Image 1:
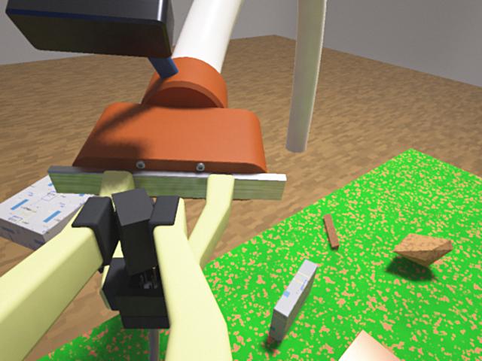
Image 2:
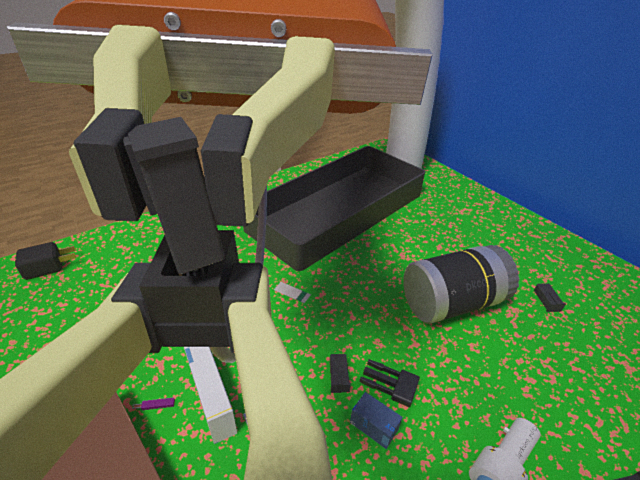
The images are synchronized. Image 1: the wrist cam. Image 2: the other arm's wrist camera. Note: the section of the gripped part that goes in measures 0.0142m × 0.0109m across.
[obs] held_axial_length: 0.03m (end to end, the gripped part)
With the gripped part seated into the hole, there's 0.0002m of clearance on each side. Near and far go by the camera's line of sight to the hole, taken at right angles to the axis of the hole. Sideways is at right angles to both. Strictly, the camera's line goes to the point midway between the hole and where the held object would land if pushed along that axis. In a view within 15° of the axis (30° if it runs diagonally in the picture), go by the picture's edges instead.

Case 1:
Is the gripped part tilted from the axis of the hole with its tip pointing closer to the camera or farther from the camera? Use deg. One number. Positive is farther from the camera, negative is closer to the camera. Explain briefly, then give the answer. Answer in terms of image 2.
Tip at [196, 252]
20 mm back along its center line: [173, 176]
If it were straight, that would be at [178, 179]
The difference has a component of 4.3 px farther from the camera
At about 2.29 px/mm, that's 4.3 / 2.29 = 1.9 mm
Its rear end leans asin(1.9 / 20) = 5° that way, so its tip points closer to the camera
Final answer: -5

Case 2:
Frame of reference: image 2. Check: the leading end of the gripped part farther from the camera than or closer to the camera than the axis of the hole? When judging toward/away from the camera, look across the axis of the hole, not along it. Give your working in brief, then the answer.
Image 2: tip at [196, 252], hole at [190, 255]
Image 1: tip at [138, 257], hole at [146, 272]
Let g be the gap along the axis, d the offset away from image 2's camera, and s the offset to the right in image 2
s ≈ 1.7 mm
In image 2 it looks 0.5 mm out along the axis: 0.78 g + 0.62 d - 0.01 s = 0.5
In image 1 it looks 6.4 mm out along the axis: 0.63 g - 0.78 d - 0.05 s = 6.4
Solving: g = 4.4 mm, d = -4.7 mm
Final answer: closer

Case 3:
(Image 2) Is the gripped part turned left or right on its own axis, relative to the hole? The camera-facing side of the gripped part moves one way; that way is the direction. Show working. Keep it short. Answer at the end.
Across its tip, its midline runs from [173, 259] to [218, 244]
Matched to the hole, that would run from [174, 253] to [219, 250]
So it's rolled about 27° right
Final answer: right

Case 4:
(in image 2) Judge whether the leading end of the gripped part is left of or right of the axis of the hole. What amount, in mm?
1.7 mm right

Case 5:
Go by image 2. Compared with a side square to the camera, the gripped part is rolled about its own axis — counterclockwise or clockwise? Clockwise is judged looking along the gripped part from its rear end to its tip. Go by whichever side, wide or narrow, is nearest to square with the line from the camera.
counterclockwise

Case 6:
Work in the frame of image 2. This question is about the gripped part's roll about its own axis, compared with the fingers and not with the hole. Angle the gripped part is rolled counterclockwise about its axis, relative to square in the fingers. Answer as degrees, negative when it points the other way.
+26

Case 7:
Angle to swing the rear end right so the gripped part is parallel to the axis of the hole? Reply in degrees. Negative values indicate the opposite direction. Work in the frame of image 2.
+2

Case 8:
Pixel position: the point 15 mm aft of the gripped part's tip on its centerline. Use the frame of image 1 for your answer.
[136, 233]

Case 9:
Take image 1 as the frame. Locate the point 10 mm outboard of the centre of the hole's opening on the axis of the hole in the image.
[143, 255]

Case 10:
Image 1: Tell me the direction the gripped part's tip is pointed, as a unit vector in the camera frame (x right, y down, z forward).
[-0.15, 0.76, 0.63]

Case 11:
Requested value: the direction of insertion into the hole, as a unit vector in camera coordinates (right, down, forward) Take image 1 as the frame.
[-0.08, 0.81, 0.58]

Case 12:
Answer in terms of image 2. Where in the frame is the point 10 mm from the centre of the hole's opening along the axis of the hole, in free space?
[181, 224]

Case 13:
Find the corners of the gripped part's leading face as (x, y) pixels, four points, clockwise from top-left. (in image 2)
[168, 244], [211, 231], [226, 259], [179, 275]

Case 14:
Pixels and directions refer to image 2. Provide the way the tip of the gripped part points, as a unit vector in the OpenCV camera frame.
[0.08, 0.82, 0.57]

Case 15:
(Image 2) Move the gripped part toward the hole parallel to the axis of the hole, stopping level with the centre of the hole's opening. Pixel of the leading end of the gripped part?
[200, 265]

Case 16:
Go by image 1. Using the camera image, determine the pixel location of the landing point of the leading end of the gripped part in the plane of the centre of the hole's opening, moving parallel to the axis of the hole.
[140, 264]

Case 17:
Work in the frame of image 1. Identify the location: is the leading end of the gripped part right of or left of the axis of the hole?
left

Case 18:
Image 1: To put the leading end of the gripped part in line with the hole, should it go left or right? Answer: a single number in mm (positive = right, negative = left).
+1.9
